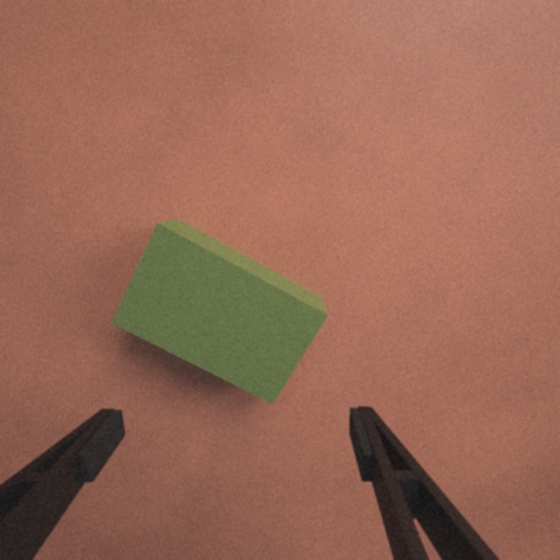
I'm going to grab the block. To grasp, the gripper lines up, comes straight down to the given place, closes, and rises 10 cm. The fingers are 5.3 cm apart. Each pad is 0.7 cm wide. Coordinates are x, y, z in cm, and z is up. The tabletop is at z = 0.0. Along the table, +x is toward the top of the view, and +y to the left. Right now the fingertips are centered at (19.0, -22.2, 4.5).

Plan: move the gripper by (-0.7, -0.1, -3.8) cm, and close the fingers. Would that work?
No.

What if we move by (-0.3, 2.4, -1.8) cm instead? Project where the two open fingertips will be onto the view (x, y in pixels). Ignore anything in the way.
(73, 390) and (253, 388)
